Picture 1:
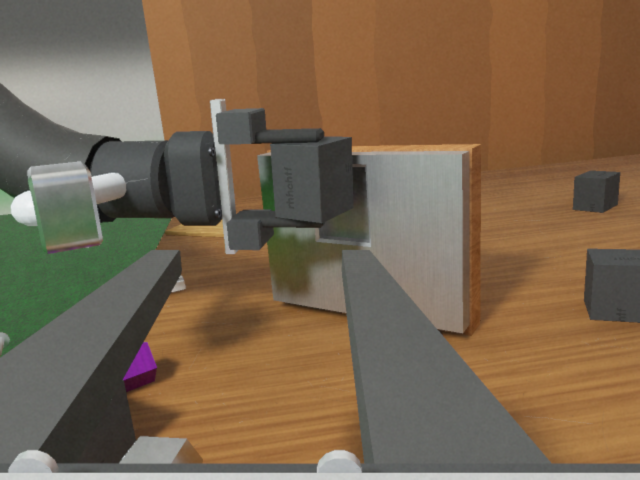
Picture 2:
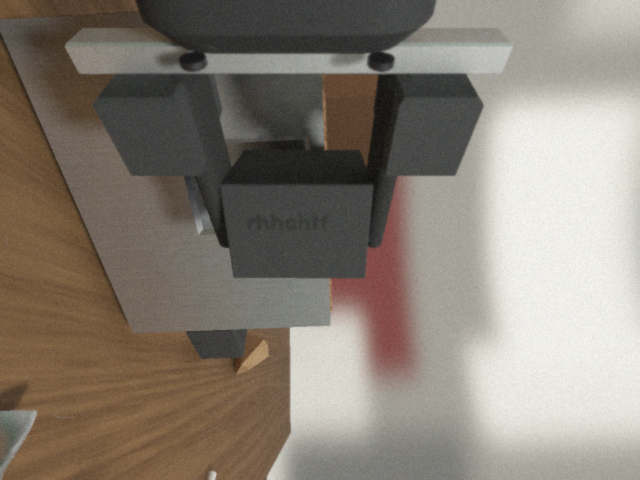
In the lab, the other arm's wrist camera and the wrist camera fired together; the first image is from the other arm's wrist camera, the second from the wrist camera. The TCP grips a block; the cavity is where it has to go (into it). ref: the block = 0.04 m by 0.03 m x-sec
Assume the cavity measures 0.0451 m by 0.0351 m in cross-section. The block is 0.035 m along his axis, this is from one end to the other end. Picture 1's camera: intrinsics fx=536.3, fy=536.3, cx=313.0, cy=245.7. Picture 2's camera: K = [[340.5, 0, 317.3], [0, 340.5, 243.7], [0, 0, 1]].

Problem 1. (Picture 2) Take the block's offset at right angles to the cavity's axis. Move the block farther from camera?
Yes
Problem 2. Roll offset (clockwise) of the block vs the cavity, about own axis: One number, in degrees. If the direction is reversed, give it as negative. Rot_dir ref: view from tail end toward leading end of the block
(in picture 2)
3
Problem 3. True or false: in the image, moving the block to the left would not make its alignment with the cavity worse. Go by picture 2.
True
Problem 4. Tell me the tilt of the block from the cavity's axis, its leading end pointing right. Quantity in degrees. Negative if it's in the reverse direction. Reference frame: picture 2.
1
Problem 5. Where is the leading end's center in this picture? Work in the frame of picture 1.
(330, 171)
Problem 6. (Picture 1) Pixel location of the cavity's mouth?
(339, 205)
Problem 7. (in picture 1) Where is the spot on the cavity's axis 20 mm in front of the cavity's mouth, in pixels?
(322, 212)
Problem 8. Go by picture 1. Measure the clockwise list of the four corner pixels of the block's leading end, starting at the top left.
(306, 135), (352, 136), (353, 207), (309, 203)
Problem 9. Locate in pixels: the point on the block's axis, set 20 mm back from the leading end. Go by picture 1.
(311, 178)
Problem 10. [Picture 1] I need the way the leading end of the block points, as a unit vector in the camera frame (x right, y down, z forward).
[0.54, -0.29, 0.79]
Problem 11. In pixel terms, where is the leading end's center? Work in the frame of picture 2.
(303, 190)
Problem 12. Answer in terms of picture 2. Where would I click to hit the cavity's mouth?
(249, 189)
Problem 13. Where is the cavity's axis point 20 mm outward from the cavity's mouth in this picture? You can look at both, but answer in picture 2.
(239, 210)
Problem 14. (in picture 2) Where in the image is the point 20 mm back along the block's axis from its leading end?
(300, 212)
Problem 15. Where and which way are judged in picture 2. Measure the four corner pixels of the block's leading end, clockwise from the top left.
(244, 149), (359, 149), (354, 226), (252, 226)
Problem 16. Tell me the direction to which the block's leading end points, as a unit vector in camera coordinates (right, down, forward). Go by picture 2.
[0.00, -0.50, 0.86]
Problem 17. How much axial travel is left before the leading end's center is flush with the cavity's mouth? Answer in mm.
7 mm
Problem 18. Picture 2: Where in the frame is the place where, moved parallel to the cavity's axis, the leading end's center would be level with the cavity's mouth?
(303, 183)
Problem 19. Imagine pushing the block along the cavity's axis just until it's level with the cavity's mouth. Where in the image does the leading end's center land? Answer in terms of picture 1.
(335, 169)
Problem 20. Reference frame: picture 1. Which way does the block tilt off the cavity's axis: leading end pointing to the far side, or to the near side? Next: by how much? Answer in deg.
1° to the near side
